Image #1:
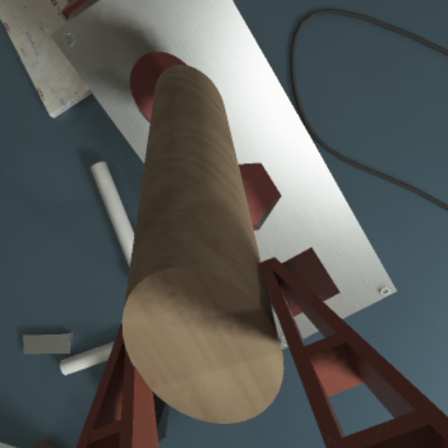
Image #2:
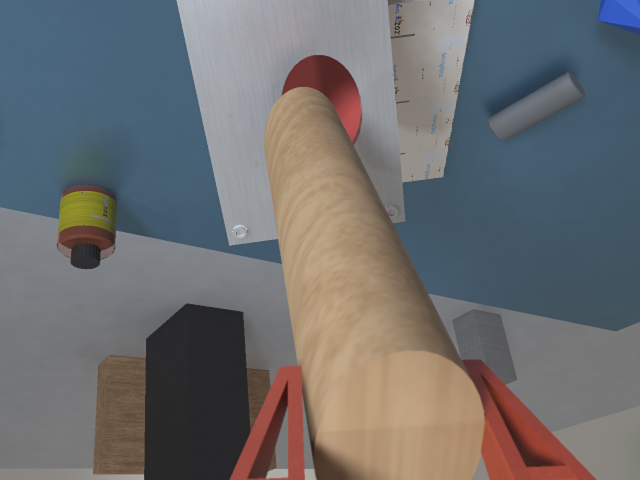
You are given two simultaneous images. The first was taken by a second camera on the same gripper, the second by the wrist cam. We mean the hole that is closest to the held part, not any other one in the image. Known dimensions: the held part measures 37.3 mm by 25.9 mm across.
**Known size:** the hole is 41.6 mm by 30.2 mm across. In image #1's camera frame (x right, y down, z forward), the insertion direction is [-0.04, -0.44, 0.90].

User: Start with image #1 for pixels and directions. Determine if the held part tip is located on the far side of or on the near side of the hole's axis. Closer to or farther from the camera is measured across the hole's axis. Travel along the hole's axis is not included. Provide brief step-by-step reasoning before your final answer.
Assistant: Image #1: tip at [190, 109], hole at [167, 94]
Image #2: tip at [303, 143], hole at [321, 111]
Let g be the gap along the axis, d the offset away from image #1's camera, and s the offset to the right in image #1
s ≈ 7.3 mm
In image #1 it looks 8.0 mm out along the axis: 0.3 g + 0.95 d - 0.05 s = 8.0
In image #2 it looks 9.1 mm out along the axis: 0.26 g - 0.92 d - 0.3 s = 9.1
Solving: g = 35.2 mm, d = -2.3 mm
Answer: near side
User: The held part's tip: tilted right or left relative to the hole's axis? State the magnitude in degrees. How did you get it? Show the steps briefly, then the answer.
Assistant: Tip at [190, 109]
50 mm back along its center line: [193, 160]
If it were straight, that would be at [208, 160]
The difference has a component of 14.6 px left
At about 3.23 px/mm, that's 14.6 / 3.23 = 4.5 mm
Its rear end leans asin(4.5 / 50) = 5° that way, so its tip points right
Answer: right, 5 degrees
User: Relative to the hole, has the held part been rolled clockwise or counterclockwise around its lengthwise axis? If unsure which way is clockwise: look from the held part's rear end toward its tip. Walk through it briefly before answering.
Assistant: Across its tip, its midline runs from [161, 122] to [220, 95]
Matched to the hole, that would run from [163, 126] to [219, 92]
So it's rolled about 7° clockwise
Answer: clockwise
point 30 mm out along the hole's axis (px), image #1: [173, 115]
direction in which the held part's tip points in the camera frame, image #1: [0.05, -0.44, 0.90]
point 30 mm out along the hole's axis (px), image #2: [325, 134]
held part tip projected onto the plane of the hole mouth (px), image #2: [301, 114]
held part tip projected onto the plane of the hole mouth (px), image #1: [181, 84]
